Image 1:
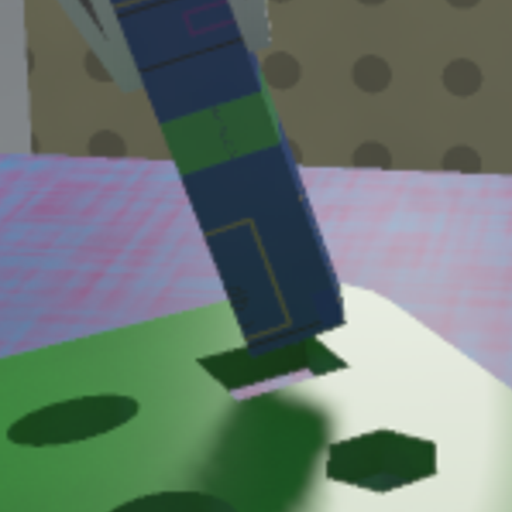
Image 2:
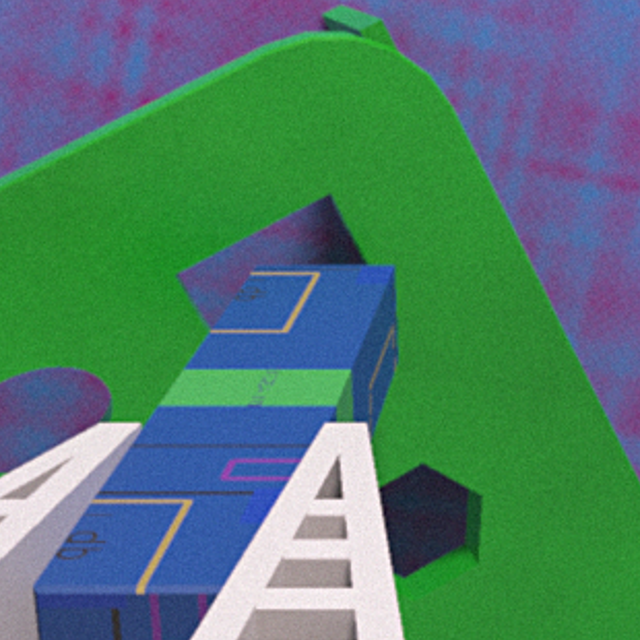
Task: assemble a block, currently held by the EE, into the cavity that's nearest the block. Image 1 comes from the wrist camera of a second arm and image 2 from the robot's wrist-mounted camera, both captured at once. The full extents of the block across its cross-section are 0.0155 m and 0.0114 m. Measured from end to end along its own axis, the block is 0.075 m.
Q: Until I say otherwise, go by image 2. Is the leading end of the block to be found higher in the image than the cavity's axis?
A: no
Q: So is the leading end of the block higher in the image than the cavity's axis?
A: no
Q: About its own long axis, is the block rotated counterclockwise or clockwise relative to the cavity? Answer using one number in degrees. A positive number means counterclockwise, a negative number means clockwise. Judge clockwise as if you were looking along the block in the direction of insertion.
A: -25
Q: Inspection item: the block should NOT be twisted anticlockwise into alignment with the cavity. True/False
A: False
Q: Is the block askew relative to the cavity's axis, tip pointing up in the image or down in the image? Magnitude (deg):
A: 5° up
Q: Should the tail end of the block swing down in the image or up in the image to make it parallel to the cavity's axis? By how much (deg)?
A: 5° up
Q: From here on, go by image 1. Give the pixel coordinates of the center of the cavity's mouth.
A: (273, 363)
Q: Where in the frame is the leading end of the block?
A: (297, 323)
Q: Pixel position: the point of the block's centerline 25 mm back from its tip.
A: (247, 190)
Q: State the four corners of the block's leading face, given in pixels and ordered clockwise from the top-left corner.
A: (249, 320), (341, 289), (347, 326), (251, 358)
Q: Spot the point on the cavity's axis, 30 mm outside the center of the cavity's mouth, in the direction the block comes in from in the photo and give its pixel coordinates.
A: (269, 187)
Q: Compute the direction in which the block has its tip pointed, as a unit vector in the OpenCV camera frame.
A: [0.26, 0.90, 0.35]
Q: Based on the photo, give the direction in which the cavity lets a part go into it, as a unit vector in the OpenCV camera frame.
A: [-0.02, 0.97, 0.23]
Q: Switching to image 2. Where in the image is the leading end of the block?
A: (328, 312)
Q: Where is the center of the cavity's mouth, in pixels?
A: (285, 292)
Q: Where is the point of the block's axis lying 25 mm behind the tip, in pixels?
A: (287, 393)
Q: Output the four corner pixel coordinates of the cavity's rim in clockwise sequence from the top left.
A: (175, 275), (330, 193), (391, 308), (241, 390)
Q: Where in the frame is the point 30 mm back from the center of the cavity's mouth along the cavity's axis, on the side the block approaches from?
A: (319, 357)
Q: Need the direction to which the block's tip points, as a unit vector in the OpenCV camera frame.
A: [0.00, -0.27, 0.96]
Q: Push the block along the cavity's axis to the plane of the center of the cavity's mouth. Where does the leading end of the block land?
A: (320, 298)
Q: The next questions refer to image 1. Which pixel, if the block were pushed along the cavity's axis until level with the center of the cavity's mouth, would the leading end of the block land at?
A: (298, 364)
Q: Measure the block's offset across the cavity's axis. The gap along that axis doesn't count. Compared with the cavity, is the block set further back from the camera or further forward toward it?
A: Further forward
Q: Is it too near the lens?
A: Yes
